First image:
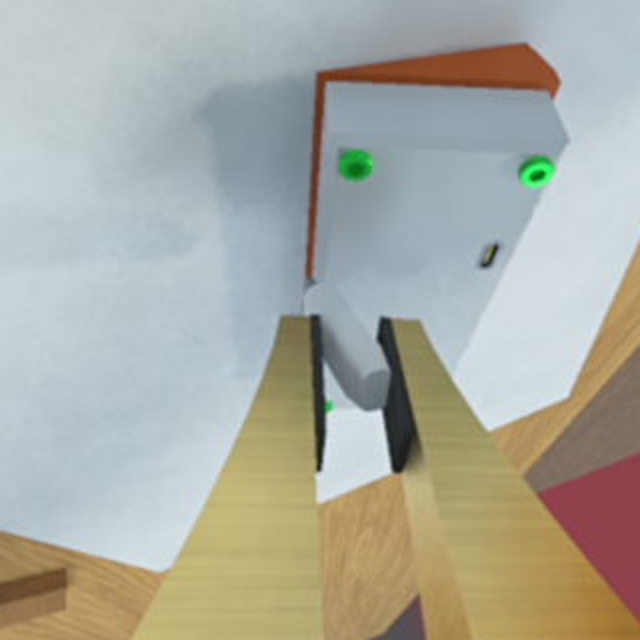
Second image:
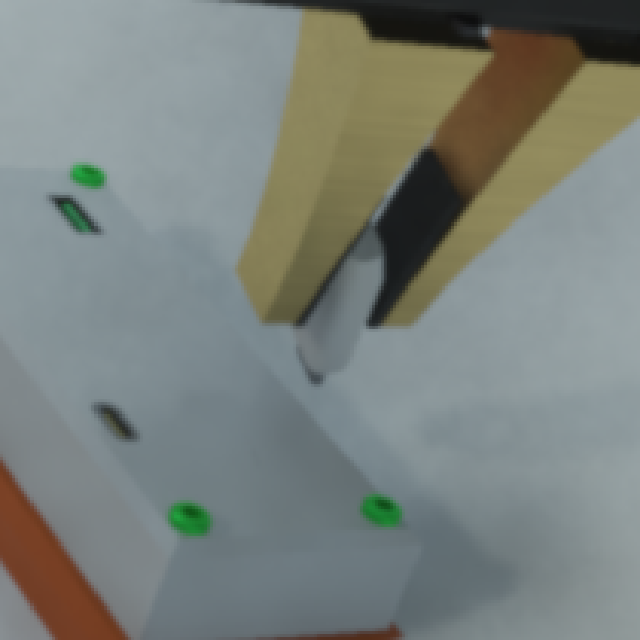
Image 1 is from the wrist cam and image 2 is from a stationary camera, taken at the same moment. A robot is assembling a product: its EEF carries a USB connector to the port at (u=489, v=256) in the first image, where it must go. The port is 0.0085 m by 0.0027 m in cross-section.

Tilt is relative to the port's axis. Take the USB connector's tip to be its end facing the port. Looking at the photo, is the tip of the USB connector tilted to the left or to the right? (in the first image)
To the left.
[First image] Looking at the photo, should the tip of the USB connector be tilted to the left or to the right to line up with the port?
To the right.
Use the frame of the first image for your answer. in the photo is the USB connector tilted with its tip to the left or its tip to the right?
left
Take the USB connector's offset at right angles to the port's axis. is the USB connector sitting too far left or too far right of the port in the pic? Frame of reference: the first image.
too far left
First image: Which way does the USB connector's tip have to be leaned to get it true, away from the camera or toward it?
Toward
